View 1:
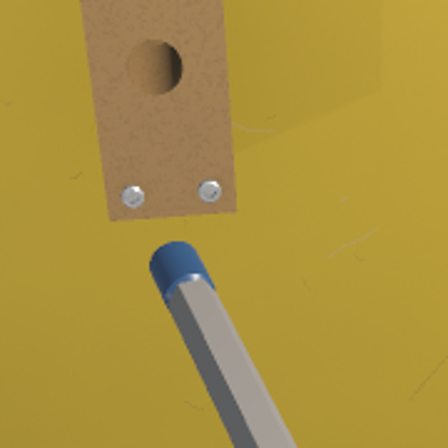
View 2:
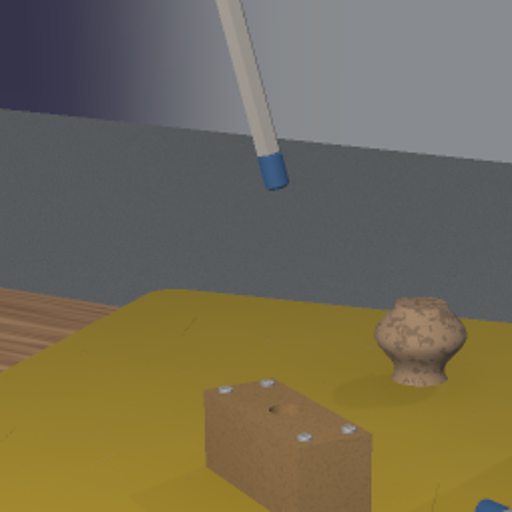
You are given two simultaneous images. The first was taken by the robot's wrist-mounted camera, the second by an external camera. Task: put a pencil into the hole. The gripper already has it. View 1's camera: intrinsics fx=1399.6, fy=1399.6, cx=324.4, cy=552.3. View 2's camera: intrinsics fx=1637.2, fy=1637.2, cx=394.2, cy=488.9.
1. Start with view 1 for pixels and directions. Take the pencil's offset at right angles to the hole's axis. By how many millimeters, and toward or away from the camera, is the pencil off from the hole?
2.7 mm away from the camera.
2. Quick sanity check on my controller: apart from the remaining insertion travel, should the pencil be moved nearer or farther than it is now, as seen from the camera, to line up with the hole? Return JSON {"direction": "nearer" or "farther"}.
{"direction": "nearer"}
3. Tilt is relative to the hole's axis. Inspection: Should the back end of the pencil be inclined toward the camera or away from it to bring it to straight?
The back end should be inclined 5.6° toward the camera.
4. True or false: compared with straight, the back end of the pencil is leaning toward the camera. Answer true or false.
false
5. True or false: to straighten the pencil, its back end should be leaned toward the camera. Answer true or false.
true
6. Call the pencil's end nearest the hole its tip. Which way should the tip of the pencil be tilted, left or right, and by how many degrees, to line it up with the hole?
Right, 13.5 degrees
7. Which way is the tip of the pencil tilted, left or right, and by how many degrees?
Left, 13.5 degrees
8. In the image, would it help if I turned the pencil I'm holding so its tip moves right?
Yes
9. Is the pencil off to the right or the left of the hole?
It's off to the right.
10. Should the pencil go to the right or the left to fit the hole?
It should go to the left.
